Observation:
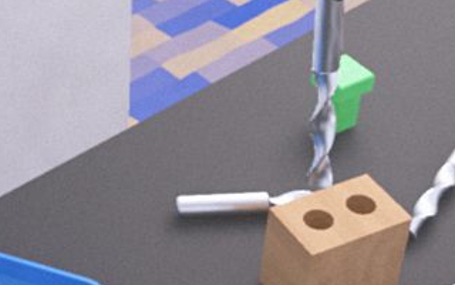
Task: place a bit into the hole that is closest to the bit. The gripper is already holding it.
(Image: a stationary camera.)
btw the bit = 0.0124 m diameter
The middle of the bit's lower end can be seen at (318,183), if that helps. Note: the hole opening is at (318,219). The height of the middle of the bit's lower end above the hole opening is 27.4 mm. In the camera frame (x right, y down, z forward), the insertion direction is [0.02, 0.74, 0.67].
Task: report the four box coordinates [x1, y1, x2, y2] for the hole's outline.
[302, 209, 334, 230]
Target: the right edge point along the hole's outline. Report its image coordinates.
(334,222)
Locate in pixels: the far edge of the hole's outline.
(320,209)
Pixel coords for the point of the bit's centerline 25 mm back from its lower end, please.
(321,140)
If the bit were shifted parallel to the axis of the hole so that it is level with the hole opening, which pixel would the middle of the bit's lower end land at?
(311,224)
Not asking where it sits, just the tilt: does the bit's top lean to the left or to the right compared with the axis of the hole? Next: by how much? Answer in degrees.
5° left
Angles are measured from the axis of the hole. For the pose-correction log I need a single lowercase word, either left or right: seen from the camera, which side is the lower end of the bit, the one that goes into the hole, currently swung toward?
right
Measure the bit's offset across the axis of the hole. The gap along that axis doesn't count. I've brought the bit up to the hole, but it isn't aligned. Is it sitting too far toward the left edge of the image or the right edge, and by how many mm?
The left edge, 3 mm
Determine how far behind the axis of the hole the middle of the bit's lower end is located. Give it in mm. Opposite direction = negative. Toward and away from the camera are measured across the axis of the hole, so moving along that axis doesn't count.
-5
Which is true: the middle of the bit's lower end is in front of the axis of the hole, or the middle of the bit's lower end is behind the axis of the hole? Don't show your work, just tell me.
In front
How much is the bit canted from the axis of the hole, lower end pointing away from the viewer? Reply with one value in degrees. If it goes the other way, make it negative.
-4
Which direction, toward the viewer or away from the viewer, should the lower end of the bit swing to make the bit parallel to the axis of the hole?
Away
